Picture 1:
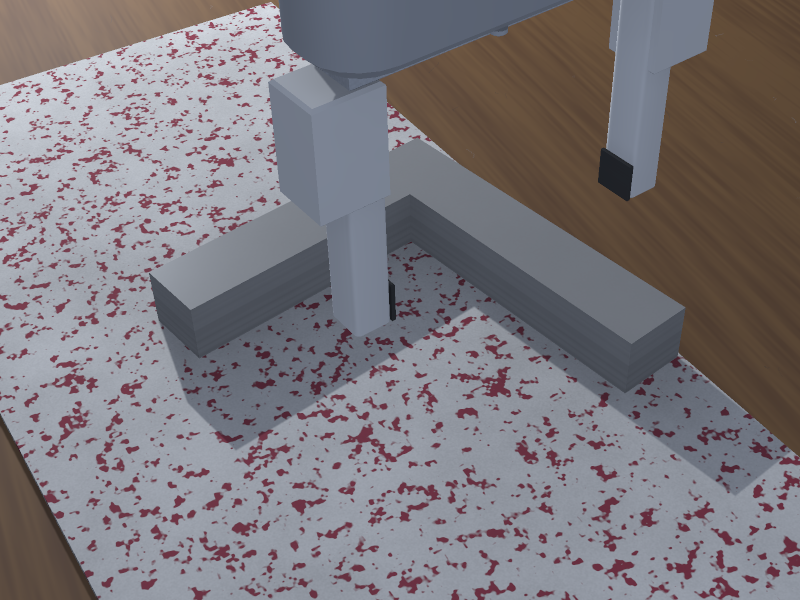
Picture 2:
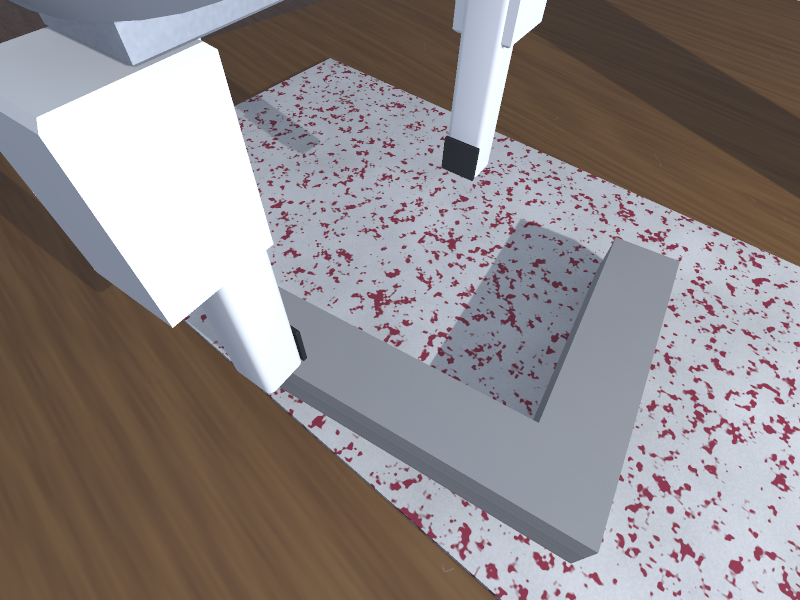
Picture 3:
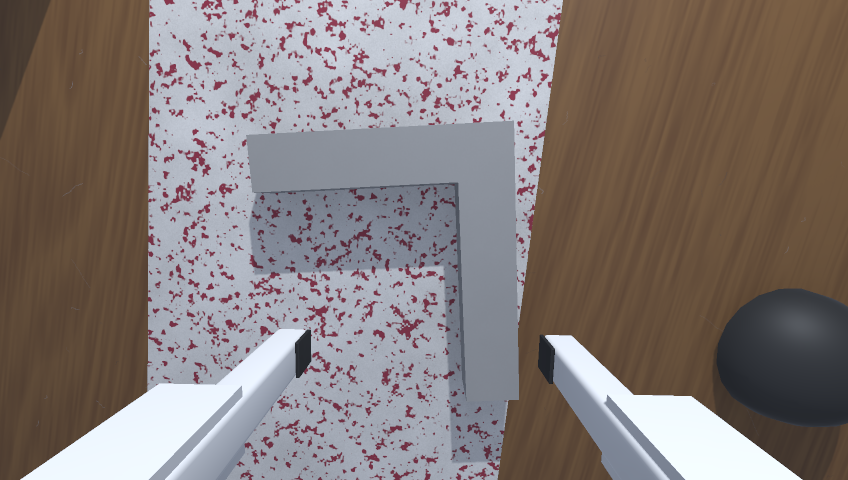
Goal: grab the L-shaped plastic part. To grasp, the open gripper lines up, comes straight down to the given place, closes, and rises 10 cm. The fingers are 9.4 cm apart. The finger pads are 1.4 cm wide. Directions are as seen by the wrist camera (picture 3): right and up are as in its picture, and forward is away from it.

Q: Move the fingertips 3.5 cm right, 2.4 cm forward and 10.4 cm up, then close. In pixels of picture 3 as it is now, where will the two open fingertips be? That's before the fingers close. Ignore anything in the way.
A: (398, 114) and (594, 117)

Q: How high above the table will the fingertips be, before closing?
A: 1.2 cm

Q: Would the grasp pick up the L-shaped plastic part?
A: No.
